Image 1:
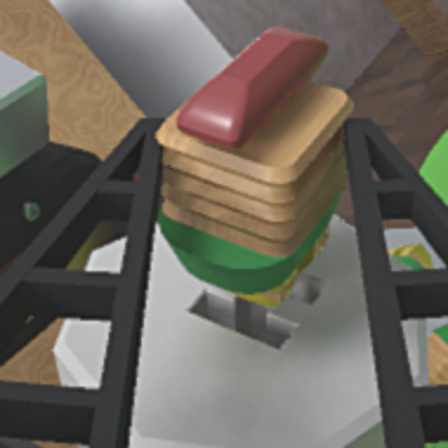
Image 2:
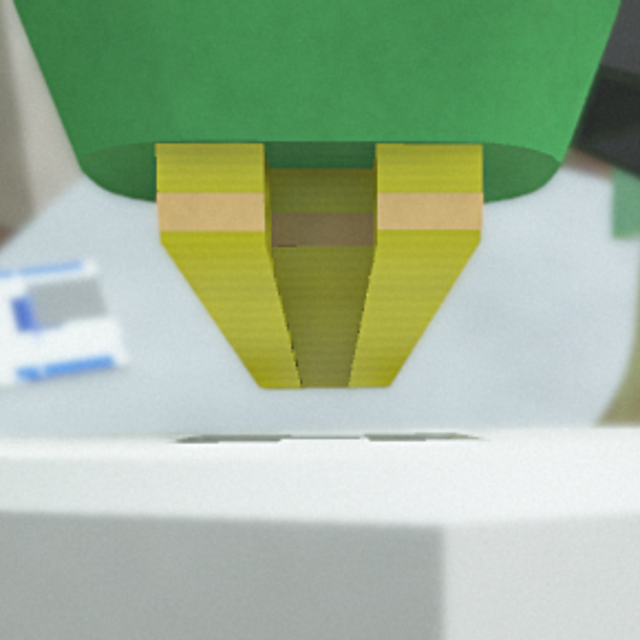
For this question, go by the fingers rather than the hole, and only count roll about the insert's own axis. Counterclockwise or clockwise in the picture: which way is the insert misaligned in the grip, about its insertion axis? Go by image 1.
clockwise
